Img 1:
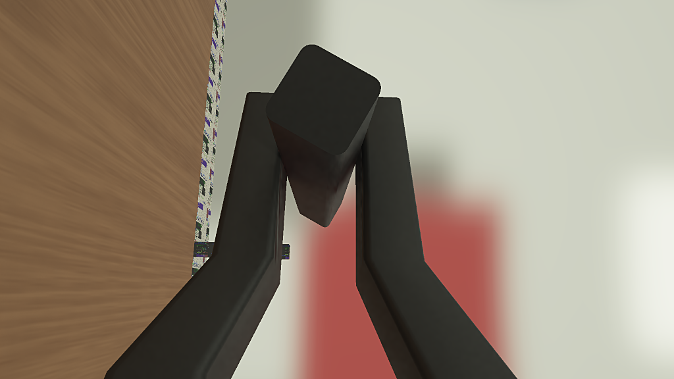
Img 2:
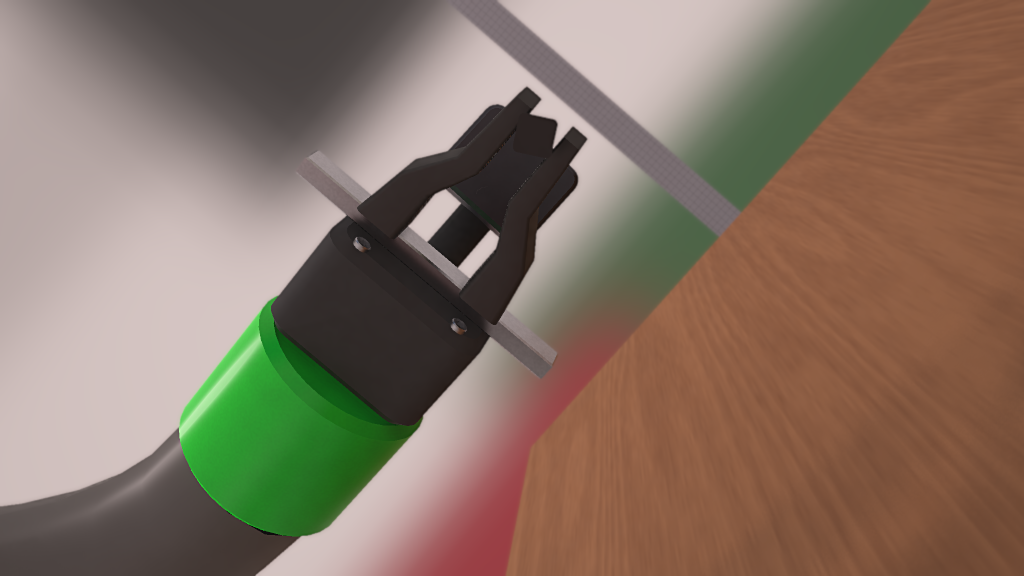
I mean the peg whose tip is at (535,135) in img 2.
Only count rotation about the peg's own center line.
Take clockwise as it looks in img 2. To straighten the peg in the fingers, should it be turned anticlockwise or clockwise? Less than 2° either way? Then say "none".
clockwise

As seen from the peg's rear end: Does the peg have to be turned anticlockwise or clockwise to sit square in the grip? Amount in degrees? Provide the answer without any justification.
anticlockwise, 28.3°

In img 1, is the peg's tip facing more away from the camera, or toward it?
away

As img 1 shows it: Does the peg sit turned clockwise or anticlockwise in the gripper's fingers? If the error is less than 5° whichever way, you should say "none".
clockwise
